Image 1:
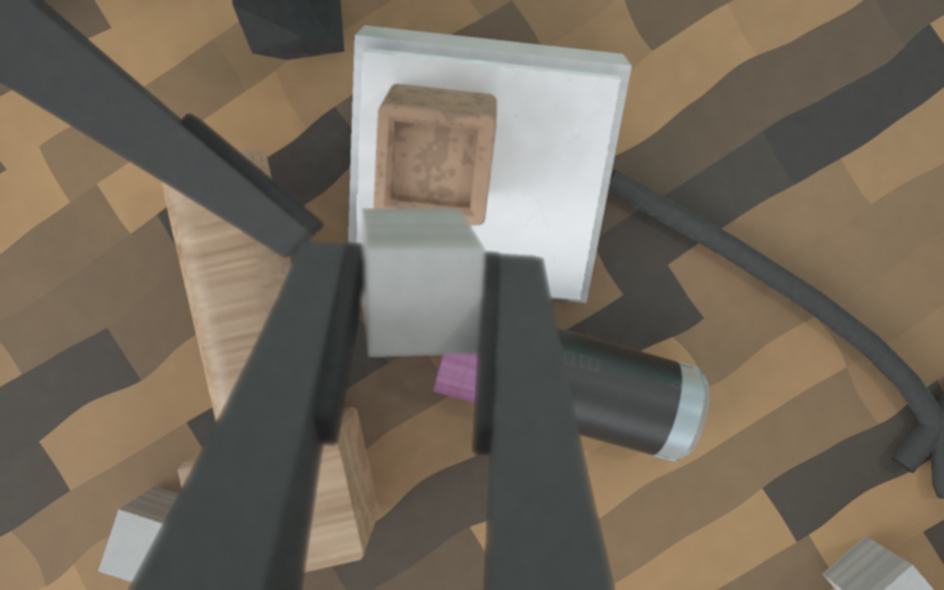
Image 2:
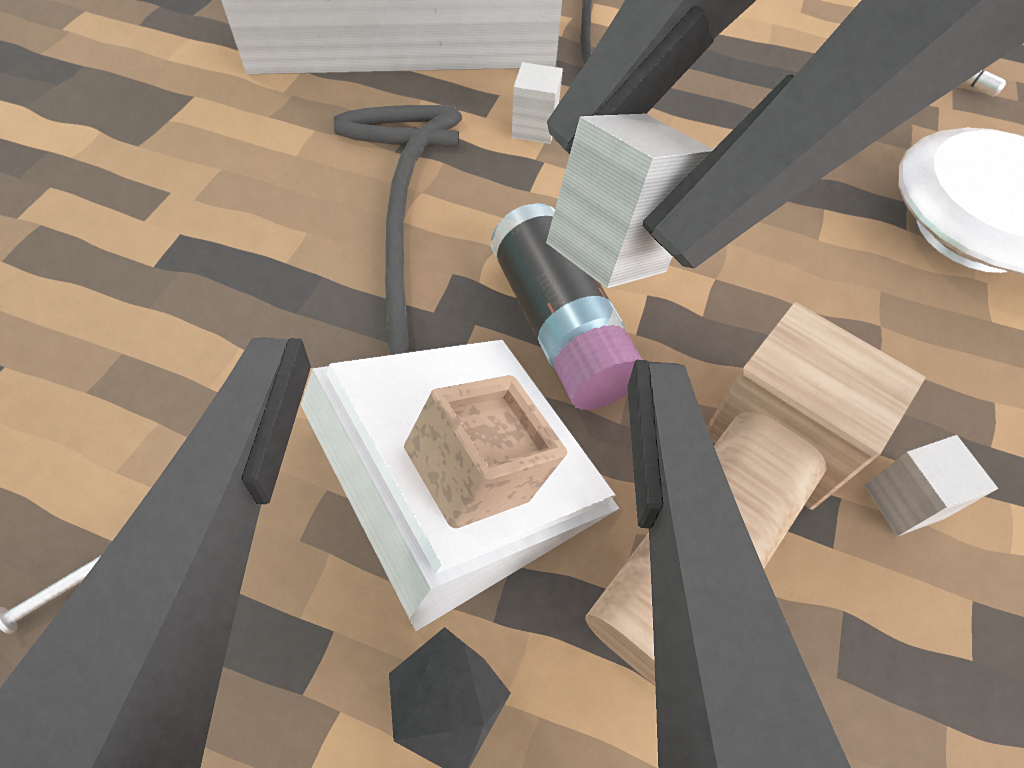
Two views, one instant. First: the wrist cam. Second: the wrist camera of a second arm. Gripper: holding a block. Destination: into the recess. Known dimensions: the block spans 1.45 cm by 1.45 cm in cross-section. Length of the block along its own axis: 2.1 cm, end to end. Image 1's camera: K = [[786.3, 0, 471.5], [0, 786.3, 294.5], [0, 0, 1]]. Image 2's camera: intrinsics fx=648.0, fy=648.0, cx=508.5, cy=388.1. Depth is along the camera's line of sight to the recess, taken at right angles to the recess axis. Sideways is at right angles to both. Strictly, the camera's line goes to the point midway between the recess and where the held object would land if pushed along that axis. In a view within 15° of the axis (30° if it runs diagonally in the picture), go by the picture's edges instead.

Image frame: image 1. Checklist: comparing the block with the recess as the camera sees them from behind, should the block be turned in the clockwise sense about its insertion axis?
Yes

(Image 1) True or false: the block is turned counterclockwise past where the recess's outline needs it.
True

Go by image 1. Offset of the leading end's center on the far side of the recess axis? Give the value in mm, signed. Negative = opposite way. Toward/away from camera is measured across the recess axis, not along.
-0.5

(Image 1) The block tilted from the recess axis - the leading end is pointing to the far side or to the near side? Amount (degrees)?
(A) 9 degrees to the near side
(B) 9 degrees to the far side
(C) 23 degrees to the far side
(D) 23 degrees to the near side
B

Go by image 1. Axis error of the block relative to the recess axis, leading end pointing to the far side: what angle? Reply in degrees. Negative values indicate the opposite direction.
9

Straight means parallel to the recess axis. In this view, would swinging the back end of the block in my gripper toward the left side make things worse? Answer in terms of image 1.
No

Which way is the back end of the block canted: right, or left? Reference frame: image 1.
It's canted right.
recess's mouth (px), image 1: [433, 167]
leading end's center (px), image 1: [410, 255]
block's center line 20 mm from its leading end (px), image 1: [425, 301]
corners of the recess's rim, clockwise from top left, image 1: [394, 122], [478, 131], [470, 210], [389, 201]
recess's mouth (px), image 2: [501, 421]
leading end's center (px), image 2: [606, 257]
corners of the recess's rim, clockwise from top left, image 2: [450, 398], [510, 386], [551, 444], [491, 462]
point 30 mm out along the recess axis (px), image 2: [569, 317]
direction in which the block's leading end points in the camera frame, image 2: [-0.20, 0.75, 0.63]
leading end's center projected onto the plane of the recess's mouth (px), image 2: [499, 422]
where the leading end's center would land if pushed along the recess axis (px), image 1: [433, 165]

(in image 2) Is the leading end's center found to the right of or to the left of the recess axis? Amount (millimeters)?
left, 0.2 mm

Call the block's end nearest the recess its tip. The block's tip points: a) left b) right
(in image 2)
b

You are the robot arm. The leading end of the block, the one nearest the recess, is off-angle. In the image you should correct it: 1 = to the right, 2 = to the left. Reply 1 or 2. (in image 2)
2
